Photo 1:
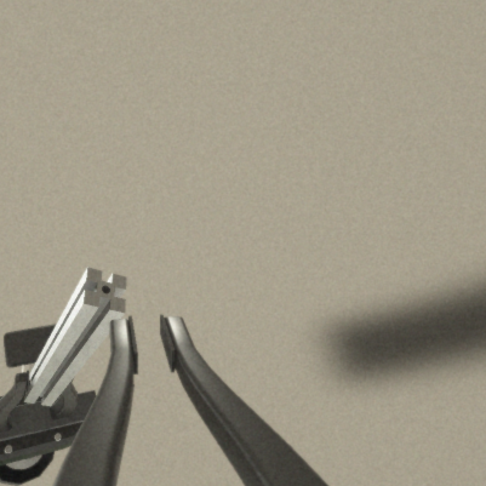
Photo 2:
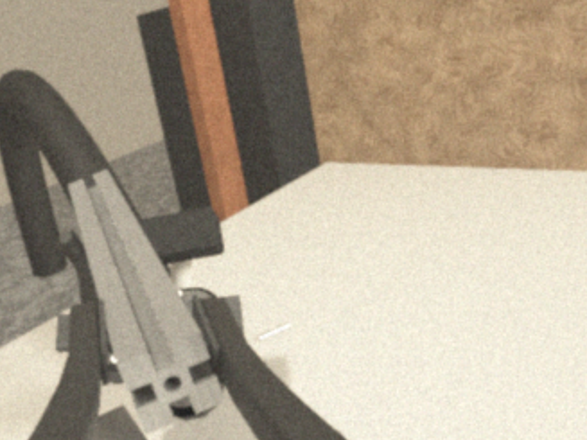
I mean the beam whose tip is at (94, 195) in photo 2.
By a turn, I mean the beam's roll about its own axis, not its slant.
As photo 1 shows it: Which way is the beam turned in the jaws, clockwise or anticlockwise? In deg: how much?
clockwise, 19 degrees

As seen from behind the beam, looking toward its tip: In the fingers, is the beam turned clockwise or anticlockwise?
anticlockwise

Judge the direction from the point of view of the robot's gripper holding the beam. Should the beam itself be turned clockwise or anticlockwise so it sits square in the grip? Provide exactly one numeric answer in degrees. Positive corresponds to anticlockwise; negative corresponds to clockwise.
-19
